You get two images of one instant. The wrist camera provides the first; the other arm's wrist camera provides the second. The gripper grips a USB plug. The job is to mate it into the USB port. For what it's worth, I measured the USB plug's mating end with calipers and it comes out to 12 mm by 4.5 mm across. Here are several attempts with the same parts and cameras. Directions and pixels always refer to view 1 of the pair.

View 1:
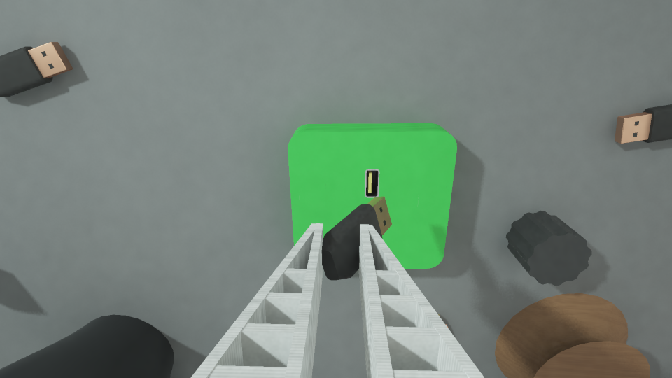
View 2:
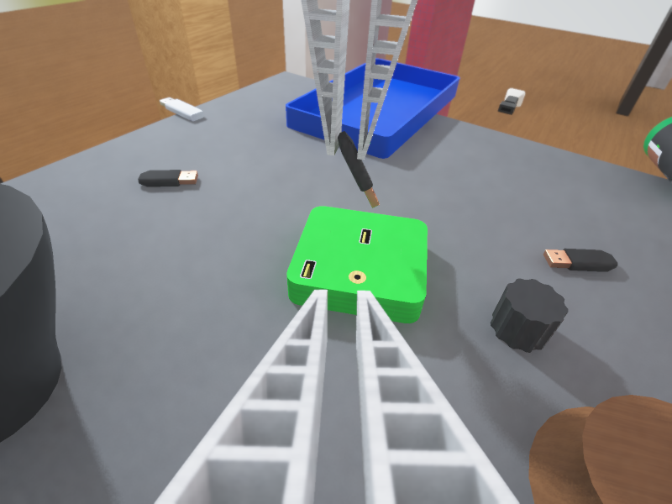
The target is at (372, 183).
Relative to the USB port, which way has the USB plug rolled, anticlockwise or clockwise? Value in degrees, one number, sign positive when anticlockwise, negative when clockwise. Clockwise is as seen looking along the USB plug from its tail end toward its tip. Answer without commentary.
18

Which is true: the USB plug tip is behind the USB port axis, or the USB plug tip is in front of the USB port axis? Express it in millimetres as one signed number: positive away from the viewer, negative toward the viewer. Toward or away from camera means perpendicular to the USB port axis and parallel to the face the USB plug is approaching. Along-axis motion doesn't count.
1.6

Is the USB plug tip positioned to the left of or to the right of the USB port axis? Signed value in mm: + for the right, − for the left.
2.1

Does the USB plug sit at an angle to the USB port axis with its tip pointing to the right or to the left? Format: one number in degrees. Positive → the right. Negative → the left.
28

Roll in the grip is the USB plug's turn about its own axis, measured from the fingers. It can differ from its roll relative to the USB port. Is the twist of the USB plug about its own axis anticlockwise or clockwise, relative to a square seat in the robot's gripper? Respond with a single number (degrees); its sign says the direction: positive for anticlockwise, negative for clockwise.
19

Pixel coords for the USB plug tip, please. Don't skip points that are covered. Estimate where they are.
(383, 210)

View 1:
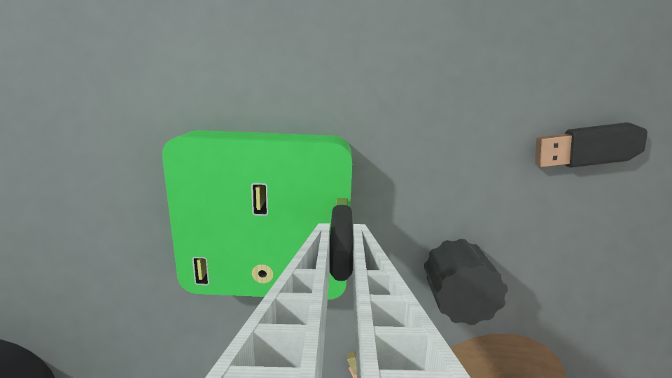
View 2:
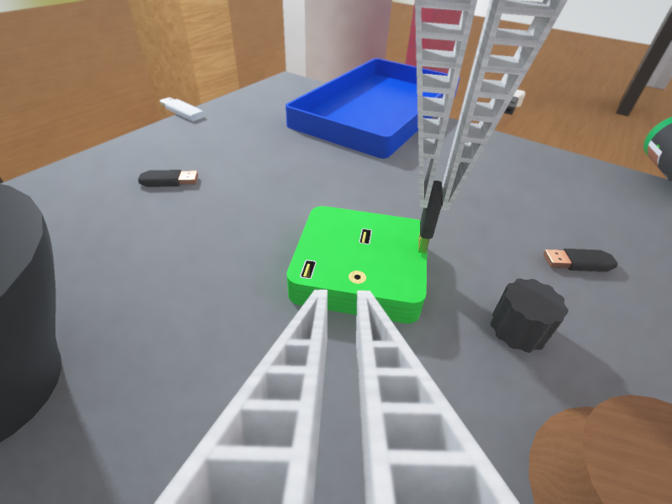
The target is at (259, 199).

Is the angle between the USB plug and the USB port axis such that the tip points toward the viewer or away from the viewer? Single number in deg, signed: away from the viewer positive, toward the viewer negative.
0

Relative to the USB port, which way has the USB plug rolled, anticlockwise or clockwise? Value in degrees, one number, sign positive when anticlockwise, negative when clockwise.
1

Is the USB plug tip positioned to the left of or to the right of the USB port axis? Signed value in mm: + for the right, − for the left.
32.8

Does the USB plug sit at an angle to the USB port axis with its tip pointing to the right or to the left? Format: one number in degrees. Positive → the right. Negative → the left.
0

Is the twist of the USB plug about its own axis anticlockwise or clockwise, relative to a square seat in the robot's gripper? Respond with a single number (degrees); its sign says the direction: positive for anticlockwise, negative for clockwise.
0

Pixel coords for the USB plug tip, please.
(341, 212)

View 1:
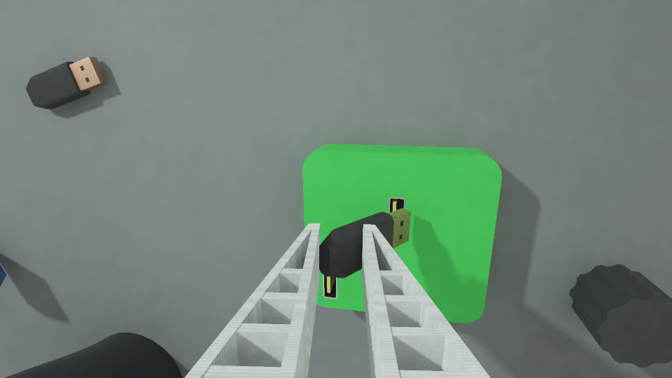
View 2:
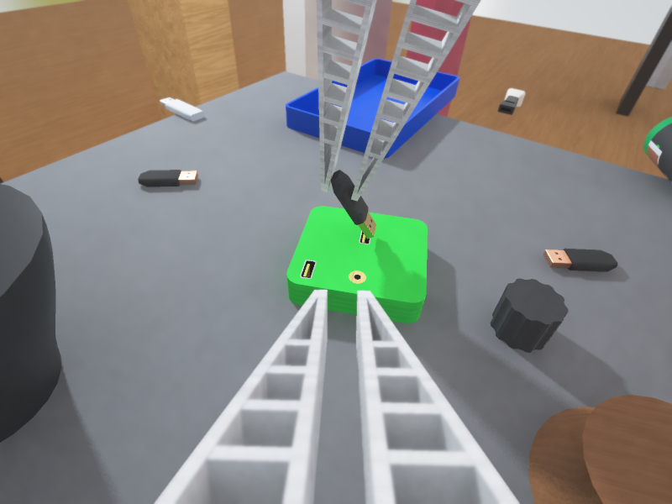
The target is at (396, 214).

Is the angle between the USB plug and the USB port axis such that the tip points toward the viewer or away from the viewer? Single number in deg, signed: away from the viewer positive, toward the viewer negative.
1

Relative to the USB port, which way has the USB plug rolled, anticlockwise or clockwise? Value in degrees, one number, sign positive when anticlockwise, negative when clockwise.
-1

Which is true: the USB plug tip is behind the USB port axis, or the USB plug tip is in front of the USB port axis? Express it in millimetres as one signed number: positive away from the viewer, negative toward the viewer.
1.7

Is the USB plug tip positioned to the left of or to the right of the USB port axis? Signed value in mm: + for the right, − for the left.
3.5

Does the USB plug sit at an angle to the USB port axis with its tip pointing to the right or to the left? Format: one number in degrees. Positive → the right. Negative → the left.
34

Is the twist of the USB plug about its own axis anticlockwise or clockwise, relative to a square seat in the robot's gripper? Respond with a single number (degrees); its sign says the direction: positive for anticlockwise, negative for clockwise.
0

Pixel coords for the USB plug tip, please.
(405, 224)

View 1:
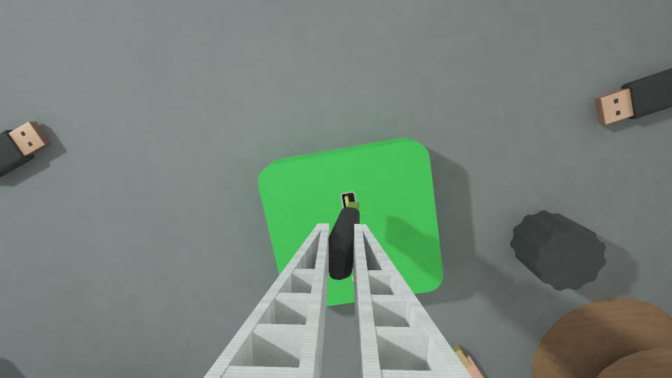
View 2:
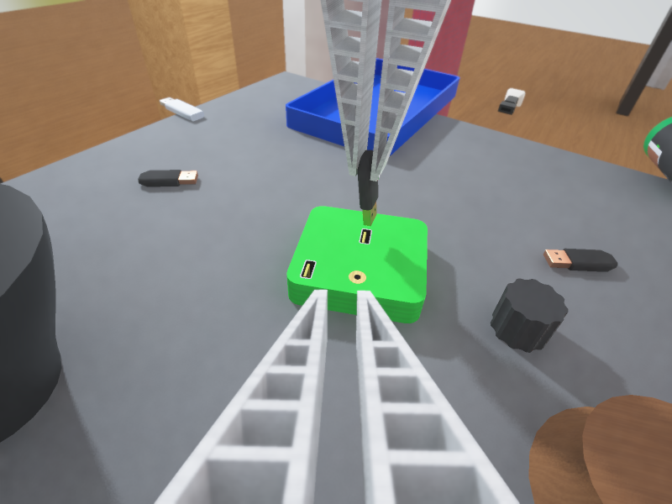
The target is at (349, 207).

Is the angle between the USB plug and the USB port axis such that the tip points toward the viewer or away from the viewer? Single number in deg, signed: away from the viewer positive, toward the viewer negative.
-1

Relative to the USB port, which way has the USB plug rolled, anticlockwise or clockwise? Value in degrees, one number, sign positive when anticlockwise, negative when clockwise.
-11

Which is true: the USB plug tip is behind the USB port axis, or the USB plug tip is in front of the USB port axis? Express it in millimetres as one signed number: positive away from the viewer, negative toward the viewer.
-0.1

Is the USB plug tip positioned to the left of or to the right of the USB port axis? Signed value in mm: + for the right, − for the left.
1.5

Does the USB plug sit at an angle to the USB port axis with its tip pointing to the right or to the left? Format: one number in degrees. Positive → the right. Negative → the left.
8

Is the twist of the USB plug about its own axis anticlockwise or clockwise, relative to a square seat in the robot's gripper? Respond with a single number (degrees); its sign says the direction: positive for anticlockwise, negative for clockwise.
0

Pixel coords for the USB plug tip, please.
(353, 216)

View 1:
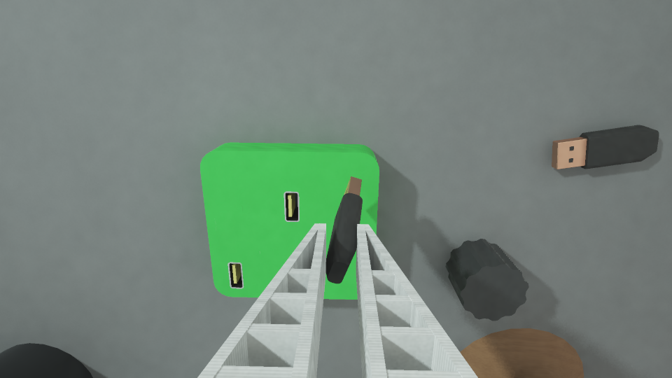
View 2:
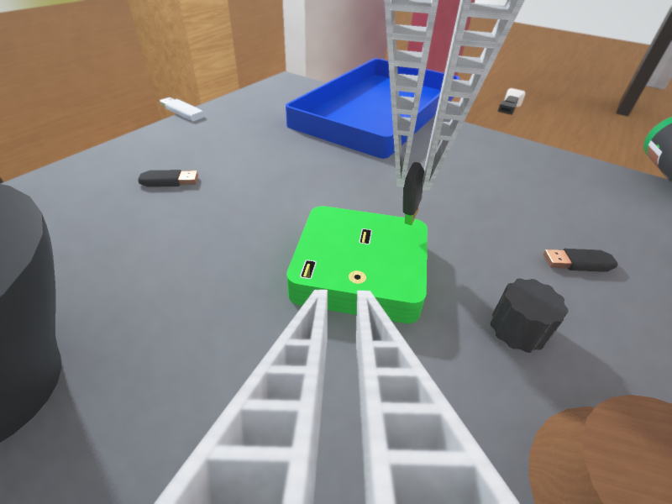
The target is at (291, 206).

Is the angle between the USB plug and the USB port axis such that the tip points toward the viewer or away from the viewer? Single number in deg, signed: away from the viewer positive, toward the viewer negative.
-19

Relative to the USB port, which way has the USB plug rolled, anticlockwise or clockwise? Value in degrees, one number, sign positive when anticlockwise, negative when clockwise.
-16

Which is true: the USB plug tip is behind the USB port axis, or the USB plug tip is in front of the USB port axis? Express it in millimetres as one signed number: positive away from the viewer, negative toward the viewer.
-16.0

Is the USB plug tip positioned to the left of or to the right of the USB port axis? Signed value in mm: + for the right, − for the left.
22.7

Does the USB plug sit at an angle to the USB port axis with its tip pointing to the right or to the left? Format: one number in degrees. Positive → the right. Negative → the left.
3

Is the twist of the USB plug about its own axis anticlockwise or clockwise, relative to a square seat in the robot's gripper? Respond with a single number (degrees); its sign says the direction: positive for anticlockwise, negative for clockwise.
-15

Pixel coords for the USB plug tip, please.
(352, 189)
